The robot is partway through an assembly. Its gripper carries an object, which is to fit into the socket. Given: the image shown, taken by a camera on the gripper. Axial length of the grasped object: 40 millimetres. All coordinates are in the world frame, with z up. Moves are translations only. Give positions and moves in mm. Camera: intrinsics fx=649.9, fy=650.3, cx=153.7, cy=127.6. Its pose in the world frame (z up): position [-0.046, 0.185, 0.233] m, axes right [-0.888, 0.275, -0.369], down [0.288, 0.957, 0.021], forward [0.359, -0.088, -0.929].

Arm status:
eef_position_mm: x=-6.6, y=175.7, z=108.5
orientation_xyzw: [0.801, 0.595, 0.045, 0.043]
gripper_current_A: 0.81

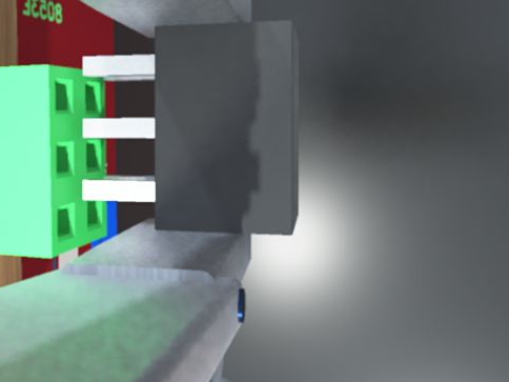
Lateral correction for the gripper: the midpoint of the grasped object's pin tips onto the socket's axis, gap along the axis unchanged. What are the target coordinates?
x=-5.0, y=181.2, z=113.6
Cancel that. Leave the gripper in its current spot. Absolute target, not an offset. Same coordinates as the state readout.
x=-6.6, y=175.7, z=108.5
